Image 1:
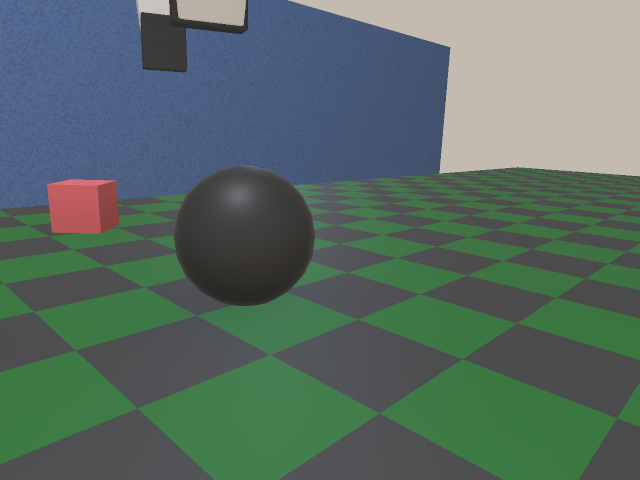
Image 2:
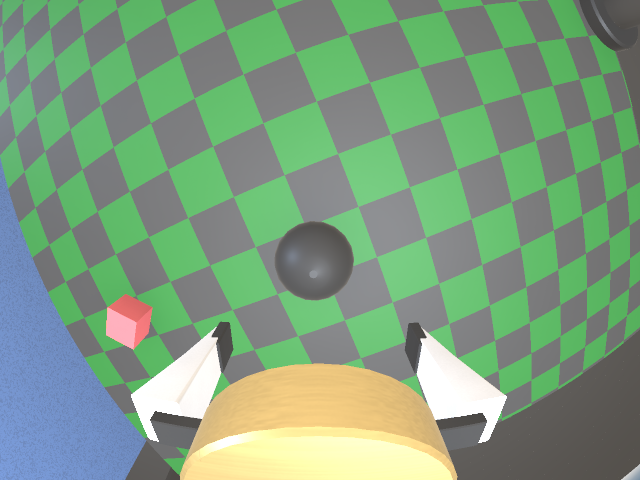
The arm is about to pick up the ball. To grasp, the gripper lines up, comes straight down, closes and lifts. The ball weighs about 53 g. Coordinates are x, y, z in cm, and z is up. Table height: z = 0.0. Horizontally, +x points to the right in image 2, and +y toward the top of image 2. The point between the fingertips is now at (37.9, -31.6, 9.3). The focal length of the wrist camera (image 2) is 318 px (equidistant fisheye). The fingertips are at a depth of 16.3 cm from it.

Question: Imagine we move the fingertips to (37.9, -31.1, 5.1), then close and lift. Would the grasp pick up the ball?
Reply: No

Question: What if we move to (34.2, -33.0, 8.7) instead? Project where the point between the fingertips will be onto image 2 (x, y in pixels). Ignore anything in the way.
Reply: (254, 352)

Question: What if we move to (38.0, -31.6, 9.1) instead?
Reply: (319, 337)

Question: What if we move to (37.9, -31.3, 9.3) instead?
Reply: (319, 334)

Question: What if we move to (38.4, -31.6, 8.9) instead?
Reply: (326, 334)

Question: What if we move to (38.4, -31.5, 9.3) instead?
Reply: (328, 337)

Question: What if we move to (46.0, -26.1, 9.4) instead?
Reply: (475, 238)

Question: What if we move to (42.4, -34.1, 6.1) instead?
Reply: (386, 344)
